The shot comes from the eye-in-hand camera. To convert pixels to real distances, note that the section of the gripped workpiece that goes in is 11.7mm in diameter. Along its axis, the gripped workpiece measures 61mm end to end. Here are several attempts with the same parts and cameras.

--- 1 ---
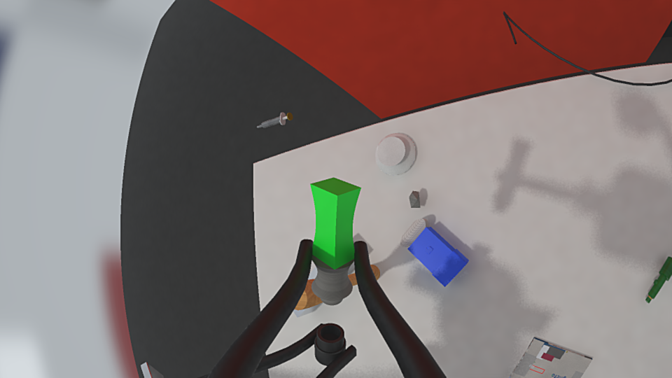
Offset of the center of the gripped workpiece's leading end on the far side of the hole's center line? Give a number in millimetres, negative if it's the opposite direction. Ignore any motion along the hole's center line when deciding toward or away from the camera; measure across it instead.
0
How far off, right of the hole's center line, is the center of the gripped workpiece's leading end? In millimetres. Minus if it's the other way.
0
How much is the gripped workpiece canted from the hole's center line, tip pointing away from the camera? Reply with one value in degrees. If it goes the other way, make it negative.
0
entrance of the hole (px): [330, 332]
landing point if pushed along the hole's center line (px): [330, 332]
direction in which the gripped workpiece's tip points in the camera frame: [-0.03, 0.93, 0.36]

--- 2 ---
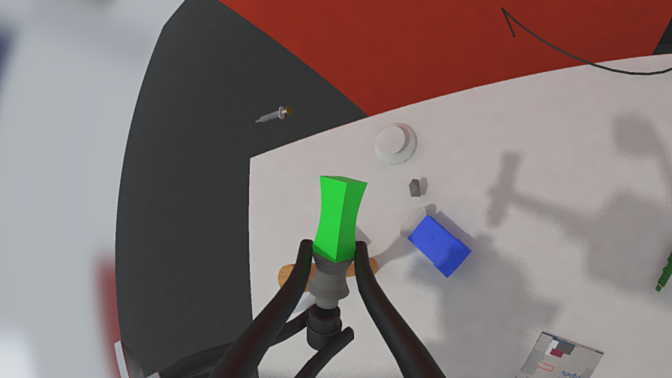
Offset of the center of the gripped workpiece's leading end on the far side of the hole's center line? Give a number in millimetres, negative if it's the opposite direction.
-2
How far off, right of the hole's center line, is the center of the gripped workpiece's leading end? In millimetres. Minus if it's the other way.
1
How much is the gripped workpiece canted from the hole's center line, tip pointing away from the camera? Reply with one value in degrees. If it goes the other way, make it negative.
-9
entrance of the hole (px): [325, 310]
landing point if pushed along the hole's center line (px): [325, 313]
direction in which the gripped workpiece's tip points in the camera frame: [-0.13, 0.98, 0.16]

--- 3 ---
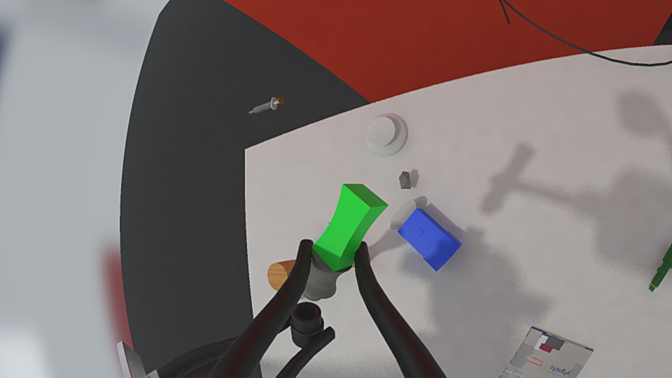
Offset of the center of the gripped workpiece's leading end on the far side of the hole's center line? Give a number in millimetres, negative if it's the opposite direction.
1
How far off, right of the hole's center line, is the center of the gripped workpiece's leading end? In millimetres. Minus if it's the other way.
3
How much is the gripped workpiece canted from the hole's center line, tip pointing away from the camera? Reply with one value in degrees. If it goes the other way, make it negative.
4
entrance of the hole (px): [306, 311]
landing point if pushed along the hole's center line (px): [312, 310]
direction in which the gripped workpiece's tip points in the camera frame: [-0.40, 0.83, 0.38]

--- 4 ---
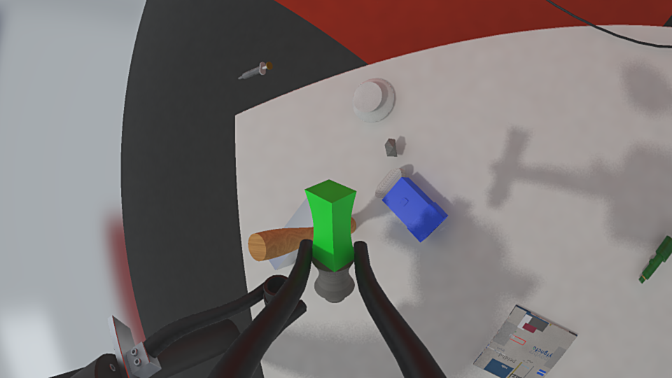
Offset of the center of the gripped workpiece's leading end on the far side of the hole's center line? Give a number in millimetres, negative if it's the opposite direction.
-12
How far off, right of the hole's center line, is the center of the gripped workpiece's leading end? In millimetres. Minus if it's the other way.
30
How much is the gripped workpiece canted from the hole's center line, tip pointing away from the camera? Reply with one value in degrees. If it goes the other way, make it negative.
-5
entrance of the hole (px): [277, 285]
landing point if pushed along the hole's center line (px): [334, 298]
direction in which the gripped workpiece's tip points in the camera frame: [0.03, 0.89, 0.45]

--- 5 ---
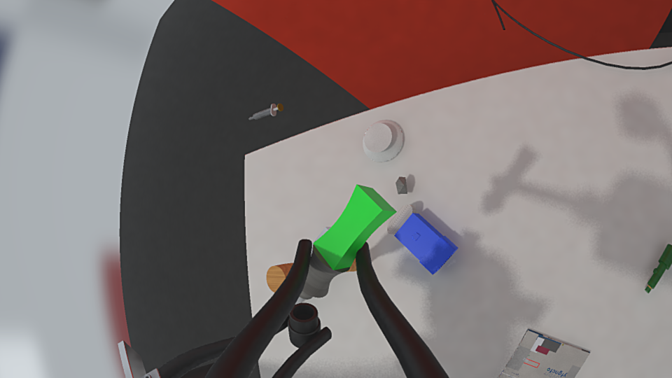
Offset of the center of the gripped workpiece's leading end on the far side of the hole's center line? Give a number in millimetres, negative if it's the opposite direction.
-3
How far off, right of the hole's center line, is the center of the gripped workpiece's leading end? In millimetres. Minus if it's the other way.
0
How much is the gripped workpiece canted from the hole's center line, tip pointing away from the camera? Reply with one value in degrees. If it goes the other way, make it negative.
5
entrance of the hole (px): [303, 312]
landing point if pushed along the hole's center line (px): [304, 316]
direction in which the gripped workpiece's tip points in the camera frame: [-0.55, 0.78, 0.31]

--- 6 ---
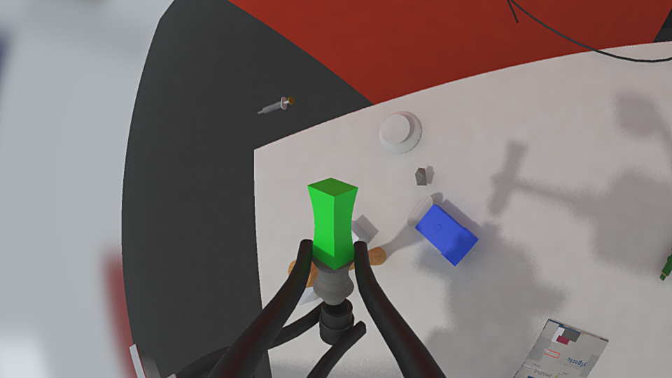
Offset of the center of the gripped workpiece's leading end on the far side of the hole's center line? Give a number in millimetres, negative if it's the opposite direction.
1
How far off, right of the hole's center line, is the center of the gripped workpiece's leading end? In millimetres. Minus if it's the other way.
-2
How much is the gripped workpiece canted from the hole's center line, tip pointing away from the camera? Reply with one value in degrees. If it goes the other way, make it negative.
1
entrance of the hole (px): [337, 306]
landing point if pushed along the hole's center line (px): [333, 304]
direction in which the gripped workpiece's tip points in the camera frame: [0.00, 0.93, 0.38]

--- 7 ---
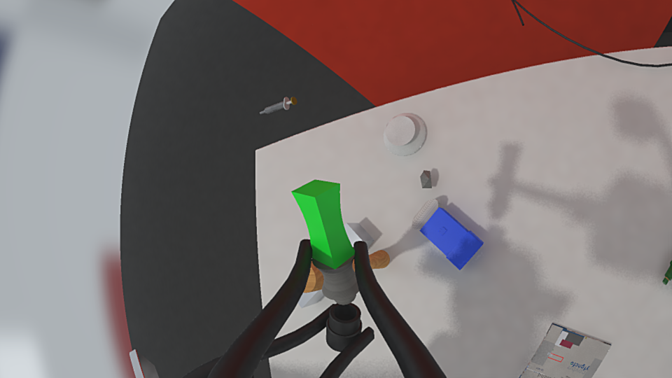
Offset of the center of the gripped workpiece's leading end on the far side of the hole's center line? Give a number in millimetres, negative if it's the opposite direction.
6
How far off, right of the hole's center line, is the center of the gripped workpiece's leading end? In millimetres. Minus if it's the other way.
-1
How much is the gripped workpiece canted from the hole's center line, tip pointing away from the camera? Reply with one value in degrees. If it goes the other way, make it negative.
1
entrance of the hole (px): [345, 312]
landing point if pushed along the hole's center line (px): [344, 304]
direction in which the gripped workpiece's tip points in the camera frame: [0.22, 0.91, 0.36]
